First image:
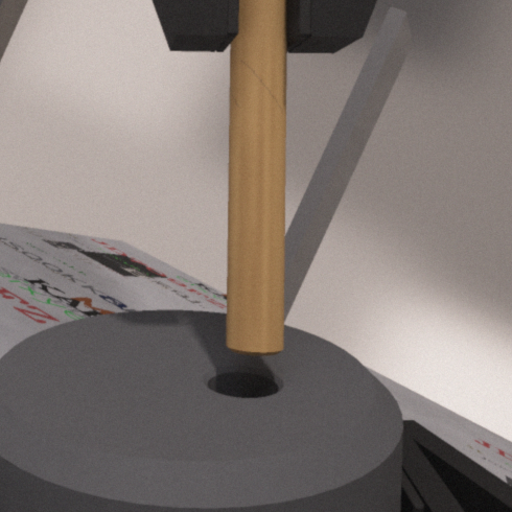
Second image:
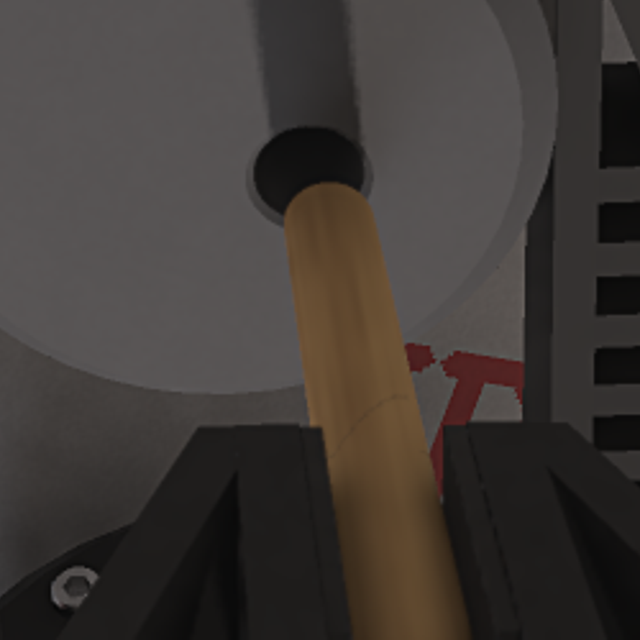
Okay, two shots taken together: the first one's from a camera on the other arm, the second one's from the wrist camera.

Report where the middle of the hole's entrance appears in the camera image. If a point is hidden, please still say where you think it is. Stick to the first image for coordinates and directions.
(242, 381)
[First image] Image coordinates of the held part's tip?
(254, 350)
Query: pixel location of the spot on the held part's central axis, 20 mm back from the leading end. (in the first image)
(257, 137)
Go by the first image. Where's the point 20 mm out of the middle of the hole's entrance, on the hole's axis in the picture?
(245, 173)
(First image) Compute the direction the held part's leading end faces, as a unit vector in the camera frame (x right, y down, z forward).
[-0.02, 1.00, -0.04]
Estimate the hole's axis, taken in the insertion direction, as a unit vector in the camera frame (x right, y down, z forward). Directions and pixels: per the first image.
[0.01, 0.99, 0.12]
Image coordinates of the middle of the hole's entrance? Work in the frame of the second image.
(309, 178)
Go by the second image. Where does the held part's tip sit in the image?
(328, 221)
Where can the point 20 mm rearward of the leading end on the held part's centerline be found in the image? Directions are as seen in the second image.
(362, 406)
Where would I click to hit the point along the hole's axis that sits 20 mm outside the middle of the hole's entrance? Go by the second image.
(328, 404)
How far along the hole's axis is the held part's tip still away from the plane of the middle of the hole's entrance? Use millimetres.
3.3 mm
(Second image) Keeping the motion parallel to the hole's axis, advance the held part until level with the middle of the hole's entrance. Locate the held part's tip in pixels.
(325, 189)
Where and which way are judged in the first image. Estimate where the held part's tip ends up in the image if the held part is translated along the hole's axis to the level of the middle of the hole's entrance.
(254, 384)
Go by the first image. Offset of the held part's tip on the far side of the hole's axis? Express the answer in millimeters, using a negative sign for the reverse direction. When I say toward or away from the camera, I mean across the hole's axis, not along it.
-0.6
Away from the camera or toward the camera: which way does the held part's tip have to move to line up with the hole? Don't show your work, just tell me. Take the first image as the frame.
Away
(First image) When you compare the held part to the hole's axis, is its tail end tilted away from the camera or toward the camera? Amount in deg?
9 deg away
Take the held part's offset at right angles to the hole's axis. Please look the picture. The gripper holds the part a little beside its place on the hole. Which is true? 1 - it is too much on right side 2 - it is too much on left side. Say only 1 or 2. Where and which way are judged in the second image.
1
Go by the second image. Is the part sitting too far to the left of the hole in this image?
No
